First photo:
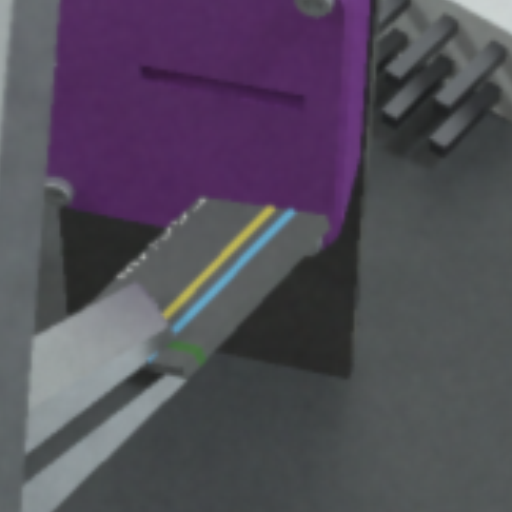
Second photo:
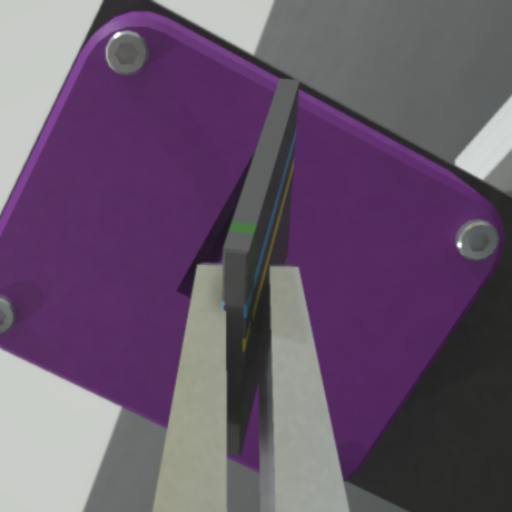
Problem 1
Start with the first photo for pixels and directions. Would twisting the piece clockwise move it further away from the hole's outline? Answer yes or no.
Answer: No
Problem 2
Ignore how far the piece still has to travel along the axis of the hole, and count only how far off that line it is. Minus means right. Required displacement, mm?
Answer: 11.3 mm
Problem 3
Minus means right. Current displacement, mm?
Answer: -11.3 mm
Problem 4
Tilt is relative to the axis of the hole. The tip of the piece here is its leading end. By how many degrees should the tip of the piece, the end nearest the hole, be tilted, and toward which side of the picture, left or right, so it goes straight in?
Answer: 23° to the left
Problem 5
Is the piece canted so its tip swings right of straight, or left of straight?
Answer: Right
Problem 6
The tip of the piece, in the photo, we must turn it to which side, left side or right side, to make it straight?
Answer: left
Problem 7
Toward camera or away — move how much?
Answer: 3.4 mm away from the camera.
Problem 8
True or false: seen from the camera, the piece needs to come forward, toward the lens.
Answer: False
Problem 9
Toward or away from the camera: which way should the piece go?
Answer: Away from the camera
